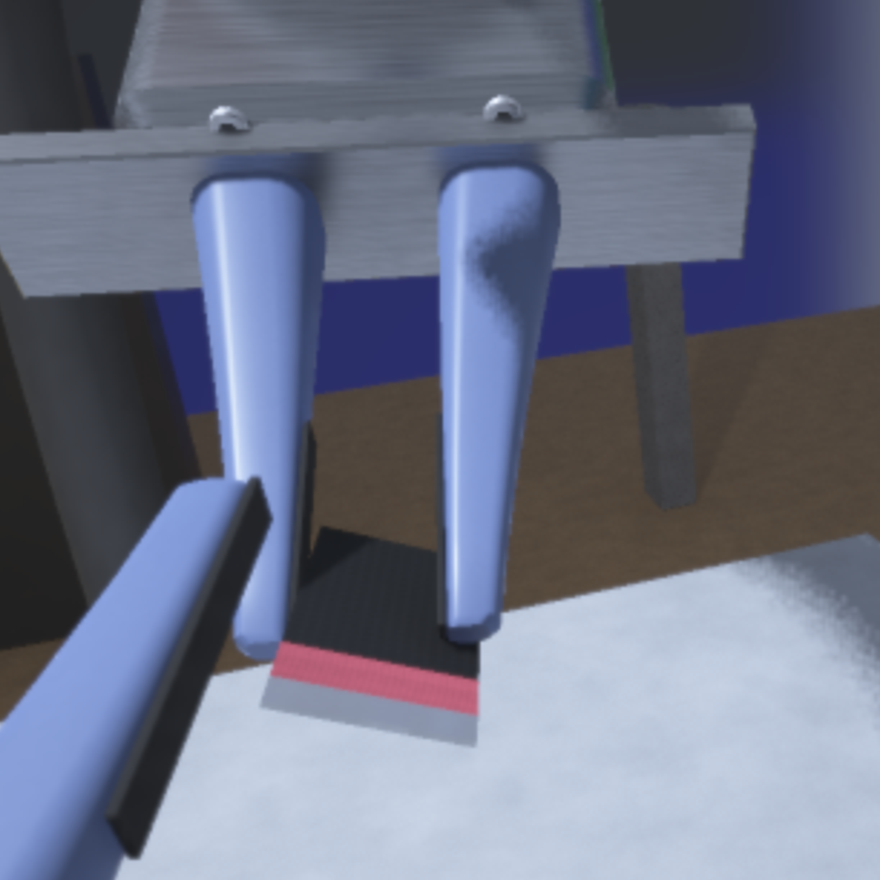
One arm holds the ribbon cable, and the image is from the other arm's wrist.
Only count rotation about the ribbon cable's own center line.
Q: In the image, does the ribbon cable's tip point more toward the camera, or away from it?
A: toward

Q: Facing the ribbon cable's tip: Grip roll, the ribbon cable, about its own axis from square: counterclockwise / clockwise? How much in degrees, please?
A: 19° clockwise
